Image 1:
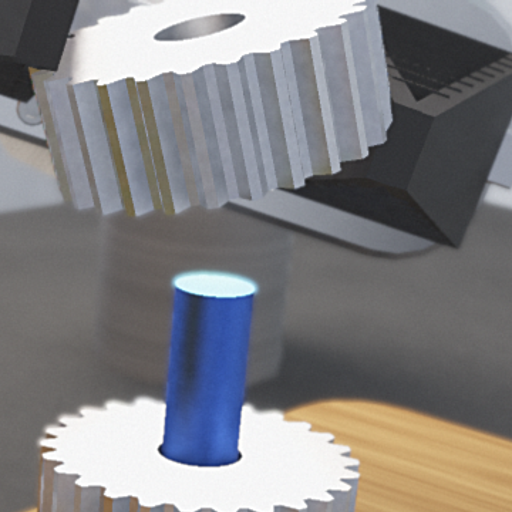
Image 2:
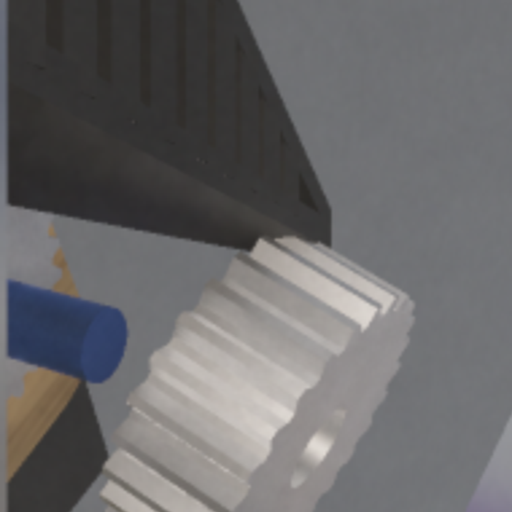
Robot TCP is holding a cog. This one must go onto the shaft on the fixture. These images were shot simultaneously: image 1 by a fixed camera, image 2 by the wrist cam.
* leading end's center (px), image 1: (224, 153)
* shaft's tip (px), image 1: (214, 285)
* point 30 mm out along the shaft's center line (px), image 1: (238, 24)
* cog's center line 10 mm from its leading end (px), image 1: (207, 68)
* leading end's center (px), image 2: (213, 379)
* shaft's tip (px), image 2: (105, 345)
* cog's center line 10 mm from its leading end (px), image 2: (284, 425)
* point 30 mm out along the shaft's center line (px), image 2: (331, 411)
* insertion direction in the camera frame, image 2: [-0.90, -0.26, 0.35]
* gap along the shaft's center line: 15.5 mm
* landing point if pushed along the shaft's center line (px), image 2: (101, 347)
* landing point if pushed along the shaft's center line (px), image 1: (212, 283)

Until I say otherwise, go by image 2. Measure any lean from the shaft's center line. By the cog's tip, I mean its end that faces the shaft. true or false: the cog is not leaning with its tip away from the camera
true

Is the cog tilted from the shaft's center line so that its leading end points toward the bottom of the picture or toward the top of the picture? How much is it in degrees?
up, 16 degrees

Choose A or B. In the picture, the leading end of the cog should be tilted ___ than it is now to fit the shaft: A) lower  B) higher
A

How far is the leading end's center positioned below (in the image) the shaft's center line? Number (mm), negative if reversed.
0.3

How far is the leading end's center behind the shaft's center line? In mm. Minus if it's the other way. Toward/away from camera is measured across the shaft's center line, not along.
-0.8
